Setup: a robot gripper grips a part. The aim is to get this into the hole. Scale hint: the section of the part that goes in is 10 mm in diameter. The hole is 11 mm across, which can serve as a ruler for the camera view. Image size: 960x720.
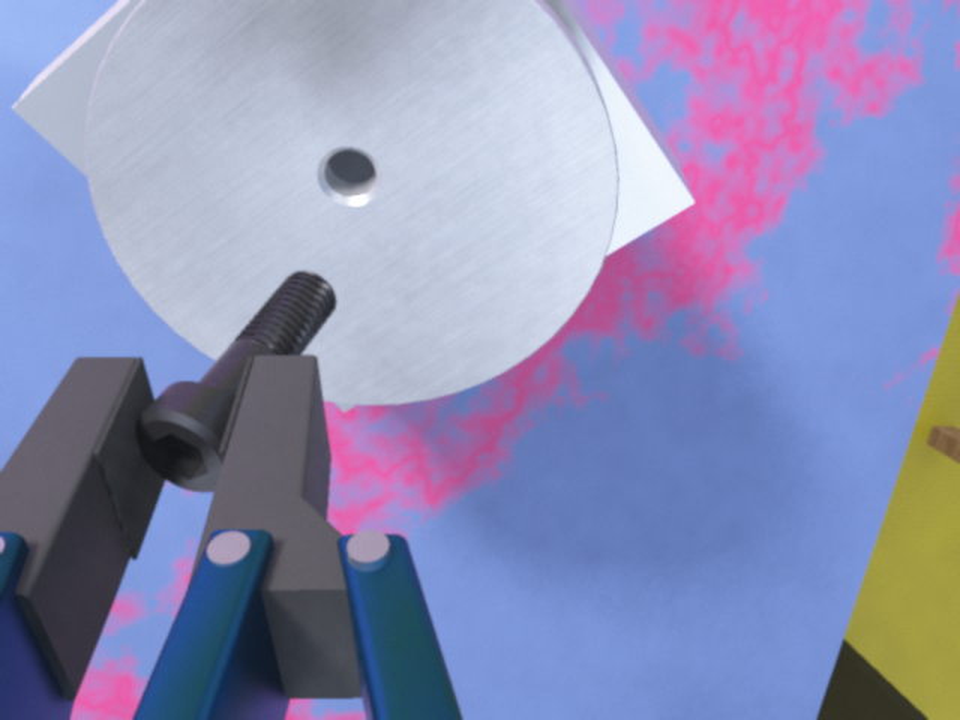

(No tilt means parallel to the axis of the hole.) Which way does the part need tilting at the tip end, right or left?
Left

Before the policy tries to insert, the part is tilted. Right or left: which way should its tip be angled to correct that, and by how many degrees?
Left, 17 degrees

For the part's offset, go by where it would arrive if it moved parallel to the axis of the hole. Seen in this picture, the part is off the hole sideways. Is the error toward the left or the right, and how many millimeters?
Toward the left, 2 mm

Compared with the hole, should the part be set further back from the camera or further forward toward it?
Further forward

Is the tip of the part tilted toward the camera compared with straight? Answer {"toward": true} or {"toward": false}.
{"toward": true}

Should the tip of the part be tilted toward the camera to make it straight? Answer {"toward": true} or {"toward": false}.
{"toward": false}
